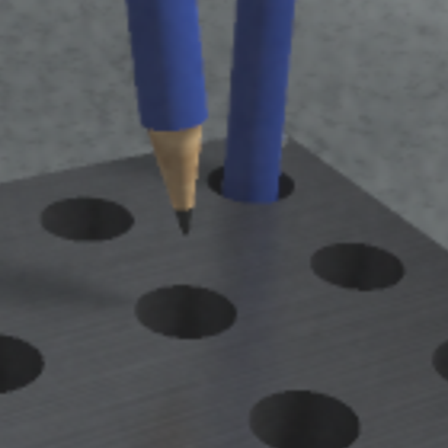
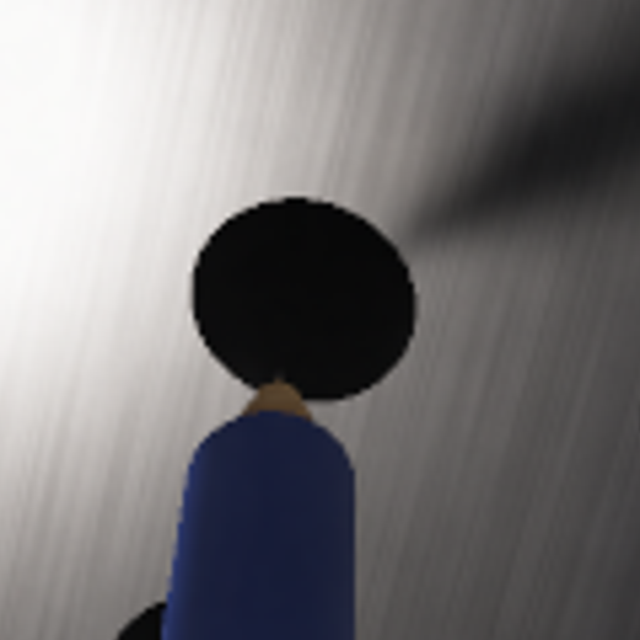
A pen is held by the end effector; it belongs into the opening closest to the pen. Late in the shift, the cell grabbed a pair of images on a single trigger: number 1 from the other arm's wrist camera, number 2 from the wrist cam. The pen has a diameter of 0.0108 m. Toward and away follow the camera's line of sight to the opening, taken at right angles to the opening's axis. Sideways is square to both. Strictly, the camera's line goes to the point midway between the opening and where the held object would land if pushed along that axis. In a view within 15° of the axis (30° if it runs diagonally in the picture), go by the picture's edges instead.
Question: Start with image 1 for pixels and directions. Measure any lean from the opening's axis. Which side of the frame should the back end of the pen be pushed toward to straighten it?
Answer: Right
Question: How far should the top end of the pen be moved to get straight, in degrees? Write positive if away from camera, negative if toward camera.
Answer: -4°
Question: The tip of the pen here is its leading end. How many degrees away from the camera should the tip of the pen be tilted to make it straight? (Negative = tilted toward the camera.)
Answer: 4°
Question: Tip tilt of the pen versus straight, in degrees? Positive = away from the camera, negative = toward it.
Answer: -4°
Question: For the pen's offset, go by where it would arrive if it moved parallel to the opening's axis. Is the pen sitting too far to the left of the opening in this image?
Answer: Yes
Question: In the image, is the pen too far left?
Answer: Yes
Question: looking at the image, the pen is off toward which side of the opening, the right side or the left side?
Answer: the left side
